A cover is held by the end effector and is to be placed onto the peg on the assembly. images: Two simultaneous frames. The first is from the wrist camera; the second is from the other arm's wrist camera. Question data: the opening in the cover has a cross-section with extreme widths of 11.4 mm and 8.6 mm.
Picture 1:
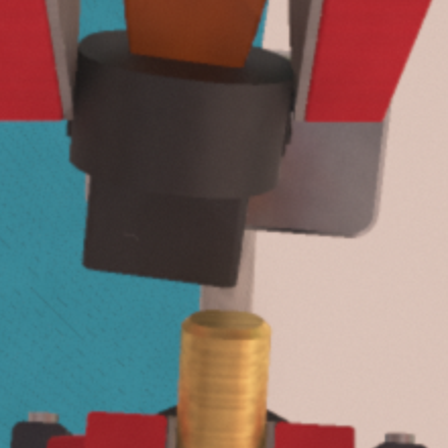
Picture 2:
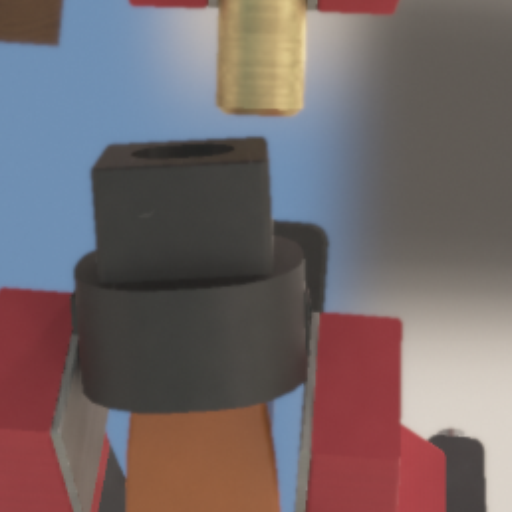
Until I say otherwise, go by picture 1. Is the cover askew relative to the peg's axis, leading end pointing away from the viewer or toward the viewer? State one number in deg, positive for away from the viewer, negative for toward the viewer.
3.6

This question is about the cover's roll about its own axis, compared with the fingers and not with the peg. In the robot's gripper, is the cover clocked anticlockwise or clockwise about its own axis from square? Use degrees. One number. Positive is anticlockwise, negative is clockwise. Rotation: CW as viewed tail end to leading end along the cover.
-4.3

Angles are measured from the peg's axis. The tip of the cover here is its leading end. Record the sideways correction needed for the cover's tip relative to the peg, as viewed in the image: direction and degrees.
Right, 4.4°

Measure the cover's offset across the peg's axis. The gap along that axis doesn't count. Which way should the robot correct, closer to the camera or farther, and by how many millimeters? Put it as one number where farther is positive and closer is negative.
-12.2 mm
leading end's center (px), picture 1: (164, 255)
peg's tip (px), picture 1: (226, 319)
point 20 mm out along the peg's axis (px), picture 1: (236, 150)
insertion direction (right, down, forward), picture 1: [-0.05, 0.95, 0.31]
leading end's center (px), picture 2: (183, 151)
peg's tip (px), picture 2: (259, 114)
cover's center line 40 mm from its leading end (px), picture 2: (203, 493)
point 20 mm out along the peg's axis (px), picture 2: (254, 278)
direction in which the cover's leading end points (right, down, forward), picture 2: [-0.05, -0.99, -0.15]
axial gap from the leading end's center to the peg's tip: 0.0033 m
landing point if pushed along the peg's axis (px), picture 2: (183, 120)
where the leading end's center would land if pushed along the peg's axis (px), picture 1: (163, 281)
